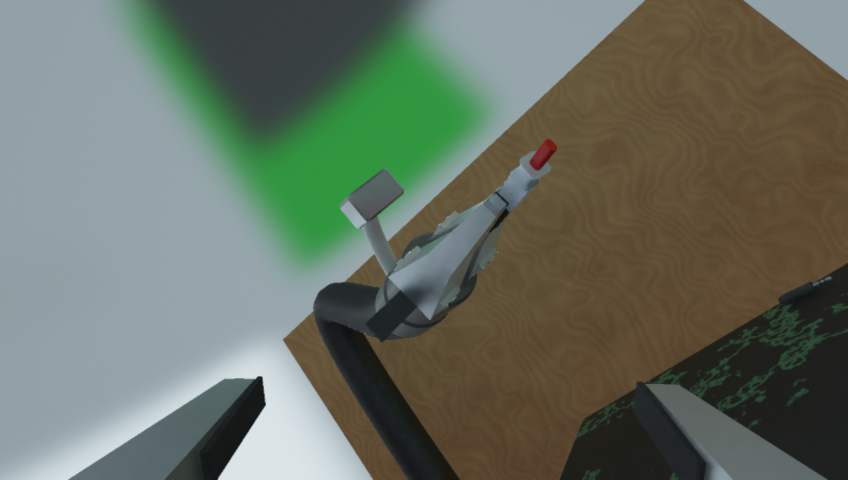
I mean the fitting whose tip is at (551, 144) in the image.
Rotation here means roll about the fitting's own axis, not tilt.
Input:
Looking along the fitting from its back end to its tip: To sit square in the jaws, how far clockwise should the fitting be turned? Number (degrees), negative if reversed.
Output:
9

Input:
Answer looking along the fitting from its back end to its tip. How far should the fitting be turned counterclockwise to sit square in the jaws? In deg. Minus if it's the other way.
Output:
-9
